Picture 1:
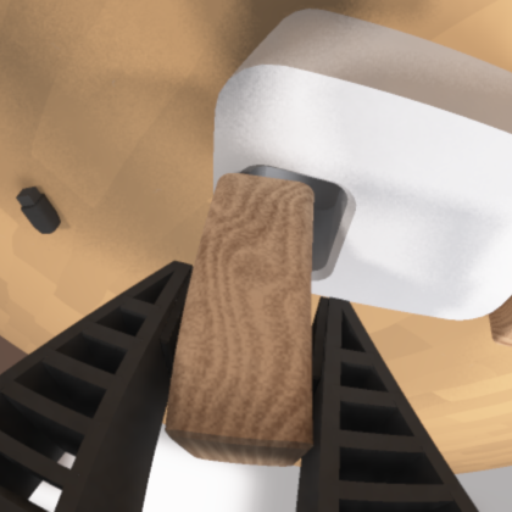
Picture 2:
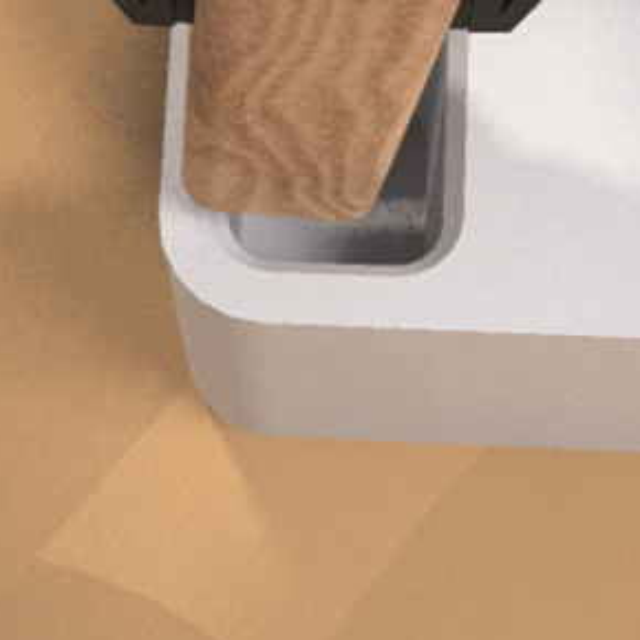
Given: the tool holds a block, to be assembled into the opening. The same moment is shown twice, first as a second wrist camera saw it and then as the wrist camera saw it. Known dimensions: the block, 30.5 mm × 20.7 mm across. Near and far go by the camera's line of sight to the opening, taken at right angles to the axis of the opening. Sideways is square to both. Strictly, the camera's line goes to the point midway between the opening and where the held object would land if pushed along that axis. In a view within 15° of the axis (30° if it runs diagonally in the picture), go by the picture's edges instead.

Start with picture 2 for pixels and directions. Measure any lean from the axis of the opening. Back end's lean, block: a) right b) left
a

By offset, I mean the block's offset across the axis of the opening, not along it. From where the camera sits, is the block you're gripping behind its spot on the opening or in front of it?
Behind

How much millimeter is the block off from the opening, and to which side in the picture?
6.2 mm to the left

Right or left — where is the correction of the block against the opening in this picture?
Right
